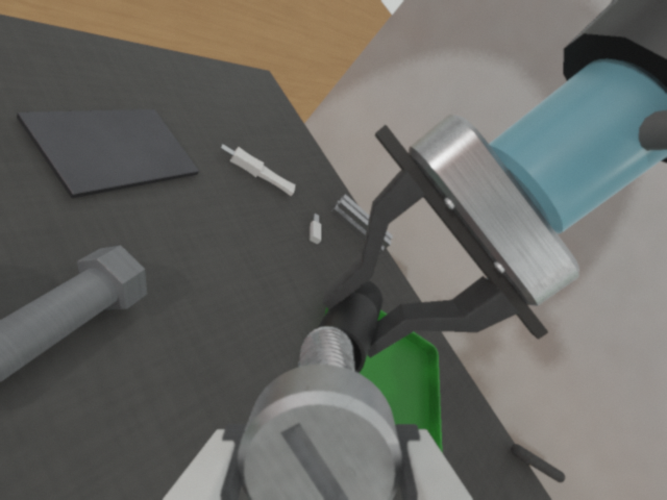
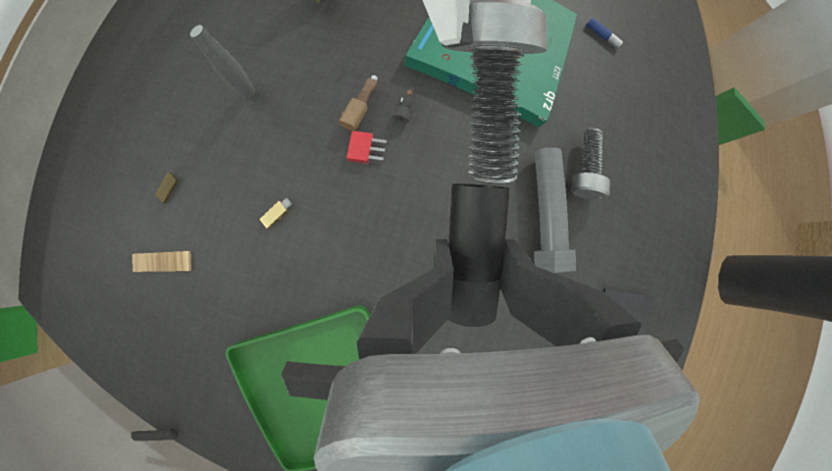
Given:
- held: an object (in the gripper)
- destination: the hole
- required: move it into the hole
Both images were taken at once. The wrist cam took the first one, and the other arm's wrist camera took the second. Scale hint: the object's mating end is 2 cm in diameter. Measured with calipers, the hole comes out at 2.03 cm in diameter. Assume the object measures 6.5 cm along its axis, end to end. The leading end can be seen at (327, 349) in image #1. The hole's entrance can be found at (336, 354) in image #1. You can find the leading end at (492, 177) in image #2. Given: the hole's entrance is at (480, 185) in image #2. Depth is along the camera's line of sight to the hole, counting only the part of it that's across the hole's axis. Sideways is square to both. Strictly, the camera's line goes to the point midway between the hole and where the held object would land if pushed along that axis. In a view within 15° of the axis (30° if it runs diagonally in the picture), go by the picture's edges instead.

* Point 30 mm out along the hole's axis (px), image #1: (315, 402)
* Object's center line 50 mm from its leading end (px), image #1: (322, 430)
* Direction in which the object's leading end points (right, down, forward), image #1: [0.01, -0.18, 0.98]
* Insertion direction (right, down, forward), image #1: [0.23, -0.28, 0.93]
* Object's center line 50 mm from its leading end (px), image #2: (495, 49)
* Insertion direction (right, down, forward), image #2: [-0.03, 0.98, 0.22]
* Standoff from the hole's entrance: 3.7 mm
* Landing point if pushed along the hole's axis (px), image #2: (492, 186)
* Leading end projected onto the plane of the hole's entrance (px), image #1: (329, 345)

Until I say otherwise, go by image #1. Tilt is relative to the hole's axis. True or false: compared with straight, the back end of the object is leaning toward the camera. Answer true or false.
true

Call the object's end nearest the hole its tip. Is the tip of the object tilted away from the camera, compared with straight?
Yes

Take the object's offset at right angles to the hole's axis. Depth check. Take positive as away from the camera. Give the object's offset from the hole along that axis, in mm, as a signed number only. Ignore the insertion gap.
-2.6

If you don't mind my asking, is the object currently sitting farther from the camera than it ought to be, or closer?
closer
